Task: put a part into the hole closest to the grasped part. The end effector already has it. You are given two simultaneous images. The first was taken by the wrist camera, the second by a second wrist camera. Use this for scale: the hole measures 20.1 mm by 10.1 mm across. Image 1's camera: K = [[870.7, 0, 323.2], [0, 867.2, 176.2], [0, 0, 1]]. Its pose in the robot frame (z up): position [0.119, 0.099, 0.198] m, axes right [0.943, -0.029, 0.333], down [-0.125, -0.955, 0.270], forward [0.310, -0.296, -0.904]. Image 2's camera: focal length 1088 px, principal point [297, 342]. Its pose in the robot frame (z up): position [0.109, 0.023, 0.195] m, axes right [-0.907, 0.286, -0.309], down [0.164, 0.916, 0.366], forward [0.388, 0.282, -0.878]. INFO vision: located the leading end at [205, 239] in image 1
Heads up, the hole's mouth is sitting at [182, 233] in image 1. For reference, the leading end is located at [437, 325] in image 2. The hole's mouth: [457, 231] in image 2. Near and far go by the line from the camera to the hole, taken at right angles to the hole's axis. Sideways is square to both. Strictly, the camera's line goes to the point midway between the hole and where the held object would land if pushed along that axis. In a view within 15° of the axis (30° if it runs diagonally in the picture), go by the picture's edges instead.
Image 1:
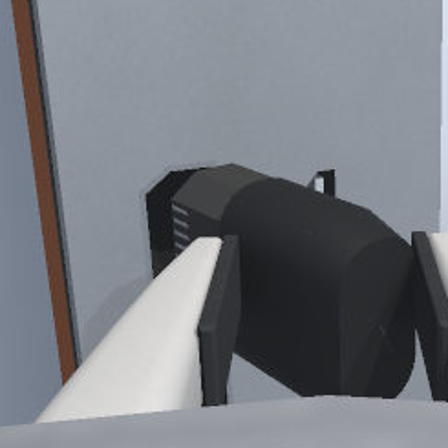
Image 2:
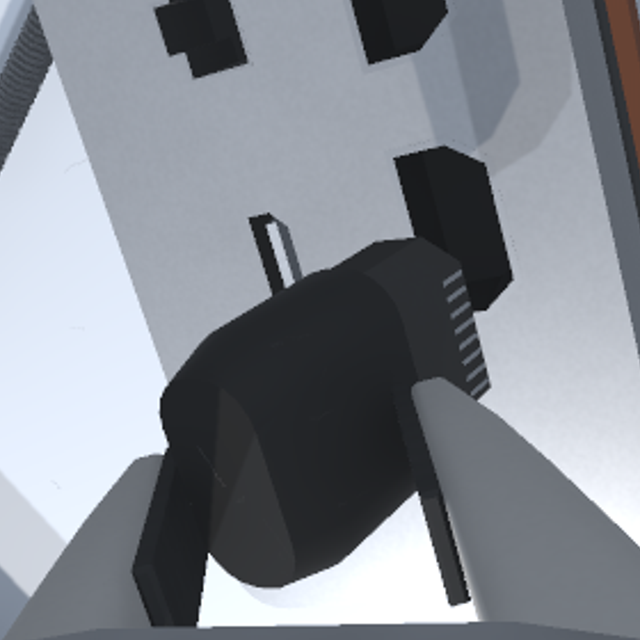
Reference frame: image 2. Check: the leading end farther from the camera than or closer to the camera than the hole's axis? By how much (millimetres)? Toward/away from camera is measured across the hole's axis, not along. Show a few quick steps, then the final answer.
Image 2: leading end at [437, 325], hole at [457, 231]
Image 1: leading end at [205, 239], hole at [182, 233]
Let g be the gap along the axis, d the offset away from image 2's camera, and s the offset to the right in image 2
s ≈ 3.5 mm
In image 2 it looks 9.2 mm out along the axis: 0.33 g + 0.94 d - 0.04 s = 9.2
In image 1 it looks 2.2 mm out along the axis: 0.38 g - 0.37 d - 0.85 s = 2.2
Solving: g = 17.4 mm, d = 3.8 mm
So: Farther, 3.8 mm

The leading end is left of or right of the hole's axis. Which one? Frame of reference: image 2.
Right

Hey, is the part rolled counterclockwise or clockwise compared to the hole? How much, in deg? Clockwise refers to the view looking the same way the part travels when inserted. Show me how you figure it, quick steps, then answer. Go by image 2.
Across its leading end, its midline runs from [414, 236] to [459, 410]
Matched to the hole, that would run from [413, 236] to [460, 410]
So it's rolled about 1° clockwise
So: Clockwise, 1°

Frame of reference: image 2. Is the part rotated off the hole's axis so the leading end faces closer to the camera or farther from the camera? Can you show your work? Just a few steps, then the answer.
Leading end at [437, 325]
30 mm back along its center line: [255, 464]
If it were straight, that would be at [363, 459]
The difference has a component of 72.0 px farther from the camera
At about 10.3 px/mm, that's 72.0 / 10.3 = 7.0 mm
Its rear end leans asin(7.0 / 30) = 13° that way, so its leading end points closer to the camera
So: Closer
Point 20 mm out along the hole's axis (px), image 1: [211, 283]
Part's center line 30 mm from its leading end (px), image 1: [355, 314]
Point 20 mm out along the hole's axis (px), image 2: [420, 286]
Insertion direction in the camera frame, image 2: [0.31, -0.37, 0.88]
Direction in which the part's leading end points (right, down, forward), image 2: [0.60, -0.40, 0.69]
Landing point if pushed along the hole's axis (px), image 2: [466, 273]
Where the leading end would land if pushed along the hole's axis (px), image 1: [181, 201]
